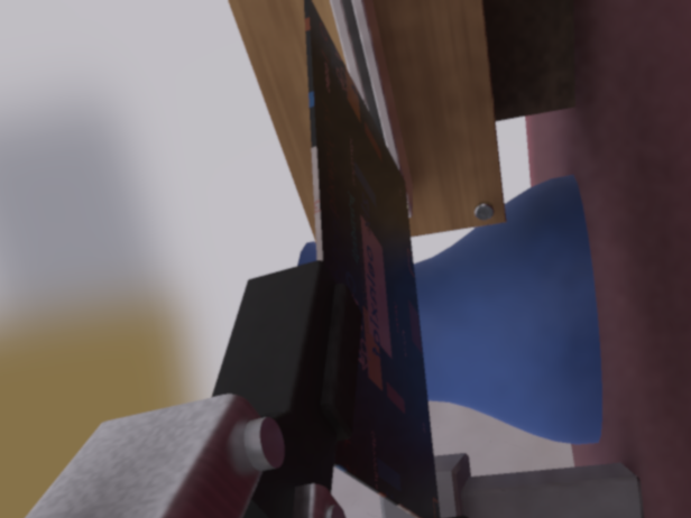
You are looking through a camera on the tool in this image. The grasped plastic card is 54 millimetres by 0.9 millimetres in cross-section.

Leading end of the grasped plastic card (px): (362, 102)
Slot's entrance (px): (372, 108)
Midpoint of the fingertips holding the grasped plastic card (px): (384, 439)
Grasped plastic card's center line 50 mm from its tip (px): (380, 314)
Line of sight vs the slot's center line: 28°
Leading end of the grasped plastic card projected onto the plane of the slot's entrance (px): (364, 81)
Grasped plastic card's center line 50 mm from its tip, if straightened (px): (345, 257)
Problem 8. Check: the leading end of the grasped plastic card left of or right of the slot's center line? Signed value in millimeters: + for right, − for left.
-2.3
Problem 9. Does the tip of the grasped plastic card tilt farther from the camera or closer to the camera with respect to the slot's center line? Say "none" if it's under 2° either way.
Closer
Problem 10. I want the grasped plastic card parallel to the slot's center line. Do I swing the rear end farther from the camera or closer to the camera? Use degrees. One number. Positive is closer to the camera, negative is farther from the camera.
17
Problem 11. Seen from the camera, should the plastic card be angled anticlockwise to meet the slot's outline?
No
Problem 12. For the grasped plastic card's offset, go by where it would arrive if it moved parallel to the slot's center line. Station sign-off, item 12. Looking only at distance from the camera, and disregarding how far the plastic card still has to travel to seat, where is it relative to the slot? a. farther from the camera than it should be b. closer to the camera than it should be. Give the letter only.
b
